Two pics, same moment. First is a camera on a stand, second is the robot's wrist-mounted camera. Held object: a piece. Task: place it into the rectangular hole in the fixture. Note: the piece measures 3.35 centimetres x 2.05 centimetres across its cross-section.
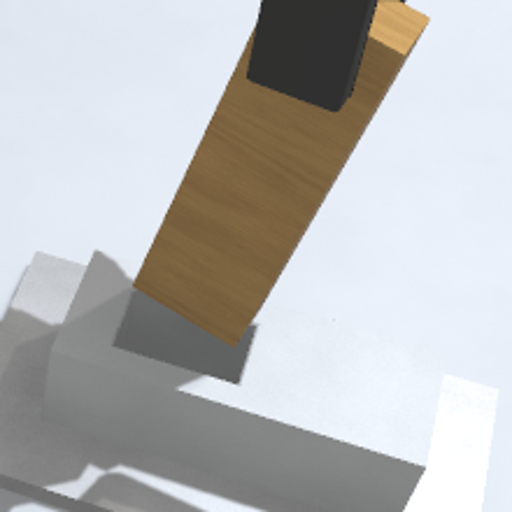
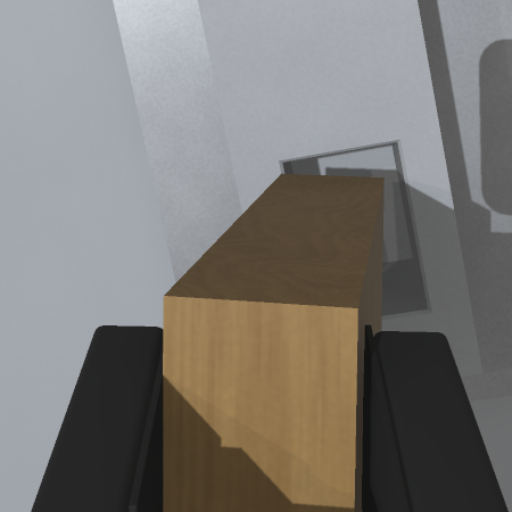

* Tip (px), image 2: [330, 258]
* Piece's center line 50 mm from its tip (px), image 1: [265, 168]
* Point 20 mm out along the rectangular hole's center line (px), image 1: [198, 287]

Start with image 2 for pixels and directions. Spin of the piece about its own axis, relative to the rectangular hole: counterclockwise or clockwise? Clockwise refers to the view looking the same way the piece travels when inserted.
Clockwise

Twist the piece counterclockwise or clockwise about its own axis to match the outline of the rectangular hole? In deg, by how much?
Counterclockwise, 11°
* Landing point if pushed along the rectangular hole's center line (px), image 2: [329, 241]
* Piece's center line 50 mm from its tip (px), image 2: [306, 325]

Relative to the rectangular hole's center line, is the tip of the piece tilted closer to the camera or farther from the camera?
Farther

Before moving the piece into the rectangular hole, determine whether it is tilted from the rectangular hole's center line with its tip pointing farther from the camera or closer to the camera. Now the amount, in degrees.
Farther, 9°
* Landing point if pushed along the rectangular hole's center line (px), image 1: [190, 321]
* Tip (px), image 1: [197, 297]
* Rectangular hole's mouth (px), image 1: [185, 334]
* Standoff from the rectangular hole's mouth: 10.3 mm
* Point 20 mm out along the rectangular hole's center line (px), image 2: [361, 272]
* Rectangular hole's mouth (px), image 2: [355, 237]

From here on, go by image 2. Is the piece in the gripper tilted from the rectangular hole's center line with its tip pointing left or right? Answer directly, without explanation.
Right

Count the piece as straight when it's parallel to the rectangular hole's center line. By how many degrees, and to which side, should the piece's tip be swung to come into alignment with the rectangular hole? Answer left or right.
5 degrees, left

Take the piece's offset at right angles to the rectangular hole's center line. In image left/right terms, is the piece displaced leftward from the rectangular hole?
Yes

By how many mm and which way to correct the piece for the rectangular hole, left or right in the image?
5.6 mm right

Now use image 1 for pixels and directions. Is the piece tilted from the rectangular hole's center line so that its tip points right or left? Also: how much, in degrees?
Left, 10°

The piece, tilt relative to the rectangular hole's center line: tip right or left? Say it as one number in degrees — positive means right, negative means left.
-10
